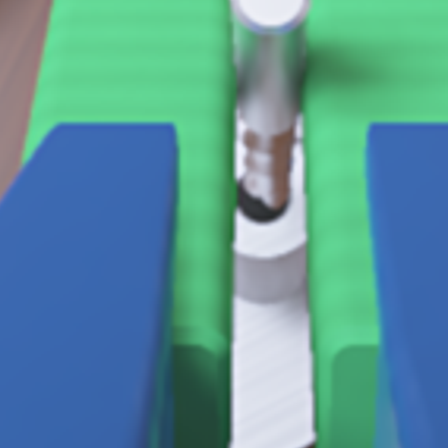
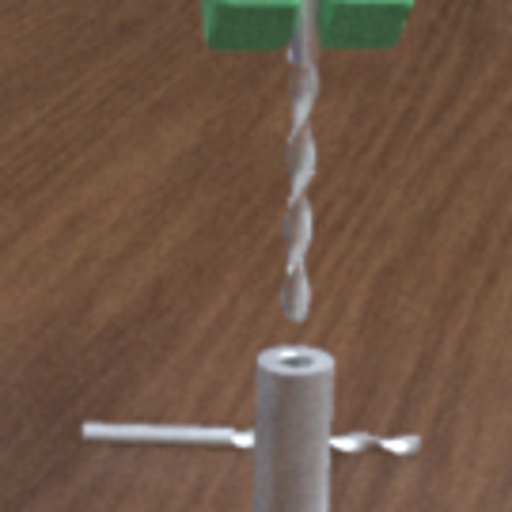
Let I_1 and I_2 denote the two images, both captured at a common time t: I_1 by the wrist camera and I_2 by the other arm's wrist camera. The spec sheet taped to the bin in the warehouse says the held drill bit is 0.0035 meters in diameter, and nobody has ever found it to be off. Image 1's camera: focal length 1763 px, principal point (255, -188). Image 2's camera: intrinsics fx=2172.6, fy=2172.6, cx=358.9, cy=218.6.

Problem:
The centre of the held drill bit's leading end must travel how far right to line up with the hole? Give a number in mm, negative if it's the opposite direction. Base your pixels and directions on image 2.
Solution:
0.4

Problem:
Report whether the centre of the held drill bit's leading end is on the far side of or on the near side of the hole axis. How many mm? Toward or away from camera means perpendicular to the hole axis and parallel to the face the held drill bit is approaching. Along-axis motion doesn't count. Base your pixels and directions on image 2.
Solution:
far side, 0.1 mm
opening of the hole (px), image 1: (263, 195)
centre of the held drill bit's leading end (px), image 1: (268, 186)
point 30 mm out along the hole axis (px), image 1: (264, 124)
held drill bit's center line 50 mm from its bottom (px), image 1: (270, 28)
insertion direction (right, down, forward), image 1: [0.00, 0.35, 0.94]
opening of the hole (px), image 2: (295, 360)
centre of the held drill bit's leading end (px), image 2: (293, 316)
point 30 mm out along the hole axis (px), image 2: (304, 119)
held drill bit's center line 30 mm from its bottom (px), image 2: (303, 72)
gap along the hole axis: 5.6 mm
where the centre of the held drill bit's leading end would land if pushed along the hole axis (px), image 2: (292, 360)
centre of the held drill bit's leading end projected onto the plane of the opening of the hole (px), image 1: (267, 197)

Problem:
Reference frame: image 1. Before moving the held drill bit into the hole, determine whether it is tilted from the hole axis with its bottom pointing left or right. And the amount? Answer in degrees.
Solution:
0 degrees

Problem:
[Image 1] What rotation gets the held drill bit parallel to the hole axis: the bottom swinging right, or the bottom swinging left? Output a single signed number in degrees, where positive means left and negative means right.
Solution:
0
